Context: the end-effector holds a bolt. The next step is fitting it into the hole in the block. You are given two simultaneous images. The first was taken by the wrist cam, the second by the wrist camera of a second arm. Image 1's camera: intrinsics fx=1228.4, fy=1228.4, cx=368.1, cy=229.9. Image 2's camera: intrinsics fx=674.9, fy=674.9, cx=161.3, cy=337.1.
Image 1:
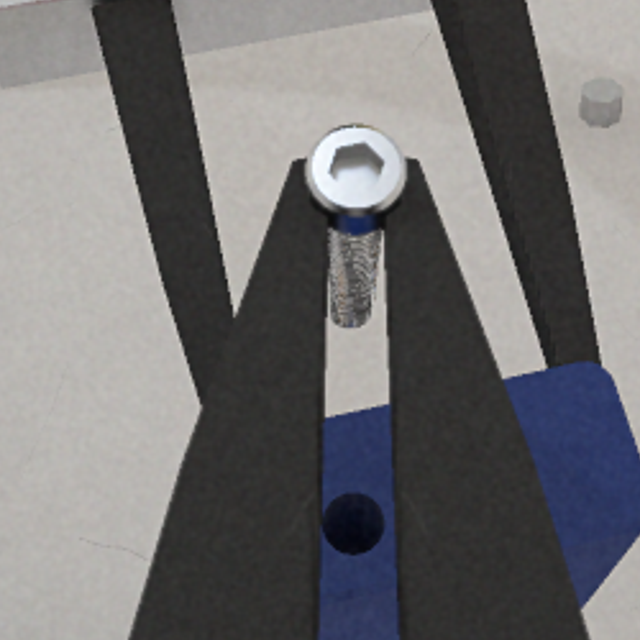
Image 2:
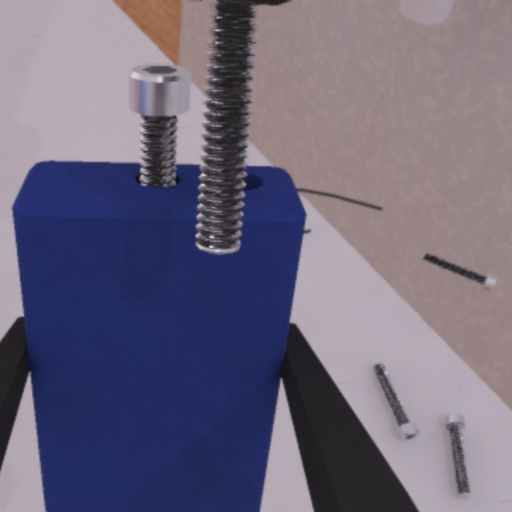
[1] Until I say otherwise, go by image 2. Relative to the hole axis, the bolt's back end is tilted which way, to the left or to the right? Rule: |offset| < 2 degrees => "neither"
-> neither

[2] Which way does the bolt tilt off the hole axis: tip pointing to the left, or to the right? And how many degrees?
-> 0 degrees

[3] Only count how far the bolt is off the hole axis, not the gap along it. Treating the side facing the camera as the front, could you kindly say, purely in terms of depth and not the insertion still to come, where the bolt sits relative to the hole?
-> In front of it

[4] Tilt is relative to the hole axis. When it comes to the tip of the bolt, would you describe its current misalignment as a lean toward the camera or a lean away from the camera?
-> Toward

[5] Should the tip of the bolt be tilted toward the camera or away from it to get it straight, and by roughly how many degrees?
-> Away from the camera, 7°
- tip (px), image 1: (350, 307)
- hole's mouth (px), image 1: (353, 523)
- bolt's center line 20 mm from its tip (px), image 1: (352, 253)
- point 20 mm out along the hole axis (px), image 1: (352, 471)
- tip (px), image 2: (217, 247)
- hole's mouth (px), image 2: (241, 181)
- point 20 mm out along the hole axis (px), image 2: (253, 49)
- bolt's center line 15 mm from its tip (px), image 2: (226, 127)
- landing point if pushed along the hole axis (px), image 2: (216, 255)
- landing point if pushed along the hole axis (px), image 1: (350, 311)

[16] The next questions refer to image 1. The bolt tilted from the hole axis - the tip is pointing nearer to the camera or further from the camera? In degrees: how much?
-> further, 7 degrees

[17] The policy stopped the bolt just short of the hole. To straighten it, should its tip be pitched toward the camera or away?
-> Its tip should be pitched toward the camera.

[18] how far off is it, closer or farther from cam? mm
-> farther, 26.8 mm
